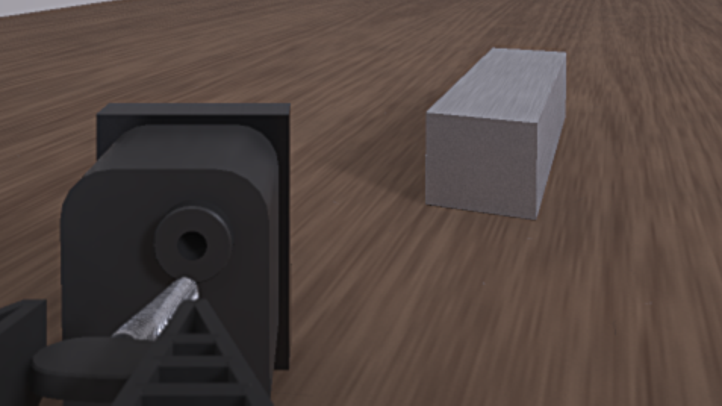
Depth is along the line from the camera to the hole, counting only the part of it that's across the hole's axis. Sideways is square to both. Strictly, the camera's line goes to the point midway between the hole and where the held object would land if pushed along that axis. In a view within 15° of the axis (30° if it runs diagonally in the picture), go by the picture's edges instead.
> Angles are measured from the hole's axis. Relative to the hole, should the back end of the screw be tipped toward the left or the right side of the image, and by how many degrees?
Toward the right side, 11 degrees

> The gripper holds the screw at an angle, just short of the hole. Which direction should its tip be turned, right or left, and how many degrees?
Left, 11 degrees

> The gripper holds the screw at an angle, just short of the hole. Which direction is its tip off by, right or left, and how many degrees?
Right, 11 degrees

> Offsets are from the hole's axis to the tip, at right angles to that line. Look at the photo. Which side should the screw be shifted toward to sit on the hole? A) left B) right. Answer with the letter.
A

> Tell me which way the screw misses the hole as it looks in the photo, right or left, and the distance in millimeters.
Right, 1.8 millimeters

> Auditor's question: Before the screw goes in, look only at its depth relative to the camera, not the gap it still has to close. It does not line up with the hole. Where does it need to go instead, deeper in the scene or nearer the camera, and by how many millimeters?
Deeper in the scene, 2.9 mm

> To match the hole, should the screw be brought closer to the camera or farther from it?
Farther

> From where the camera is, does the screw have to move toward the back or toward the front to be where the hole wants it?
back

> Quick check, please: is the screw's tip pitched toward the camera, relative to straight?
No
